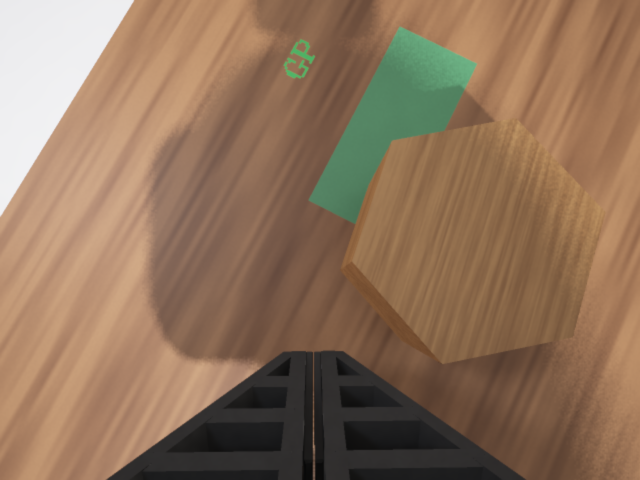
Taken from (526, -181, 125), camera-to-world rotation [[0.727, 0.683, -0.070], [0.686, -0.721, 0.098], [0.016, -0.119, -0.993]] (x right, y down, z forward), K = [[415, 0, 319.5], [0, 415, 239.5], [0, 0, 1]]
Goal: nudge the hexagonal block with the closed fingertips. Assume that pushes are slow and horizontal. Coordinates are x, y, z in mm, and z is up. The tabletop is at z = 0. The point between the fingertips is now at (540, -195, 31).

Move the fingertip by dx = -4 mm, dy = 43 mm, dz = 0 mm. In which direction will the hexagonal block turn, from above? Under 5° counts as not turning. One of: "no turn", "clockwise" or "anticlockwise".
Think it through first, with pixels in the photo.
The push goes from (313, 378) to (427, 224).
In the photo, it goes mostly up.
The center of mass is at (450, 246). Projected to the push's height, it's at (466, 240).
The push's line passes left of the center of mass.
Pushing up, left of the center of mass, turns it clockwise.
Answer: clockwise
